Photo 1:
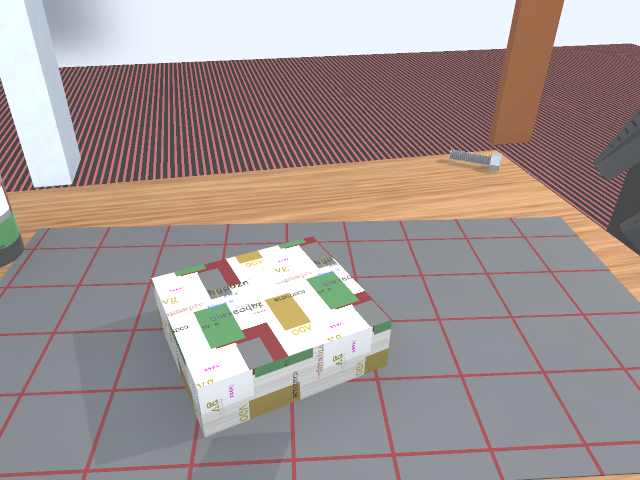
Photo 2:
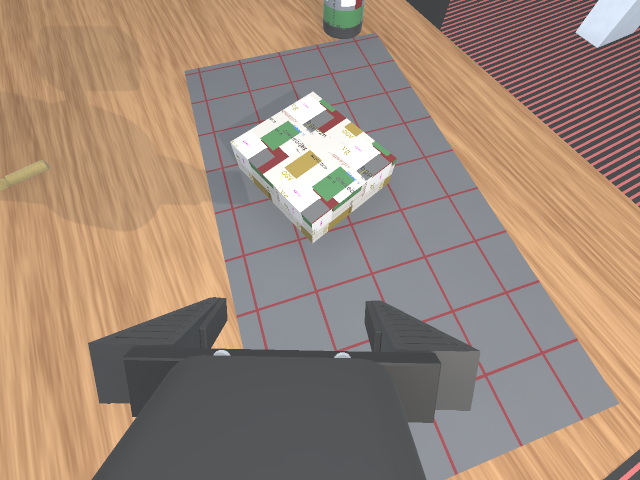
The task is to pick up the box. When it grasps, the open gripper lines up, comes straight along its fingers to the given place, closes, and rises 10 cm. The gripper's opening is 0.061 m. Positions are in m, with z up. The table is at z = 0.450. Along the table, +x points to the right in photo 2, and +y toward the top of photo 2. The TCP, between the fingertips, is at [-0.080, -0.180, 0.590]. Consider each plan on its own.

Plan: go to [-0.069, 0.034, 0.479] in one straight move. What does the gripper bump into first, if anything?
The box

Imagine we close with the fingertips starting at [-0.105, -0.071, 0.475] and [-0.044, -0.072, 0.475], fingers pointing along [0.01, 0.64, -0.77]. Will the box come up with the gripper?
No.

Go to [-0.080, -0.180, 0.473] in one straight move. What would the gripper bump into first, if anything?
Nothing

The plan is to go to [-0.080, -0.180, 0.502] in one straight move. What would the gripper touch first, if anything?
Nothing

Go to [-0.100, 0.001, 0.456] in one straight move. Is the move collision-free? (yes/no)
no
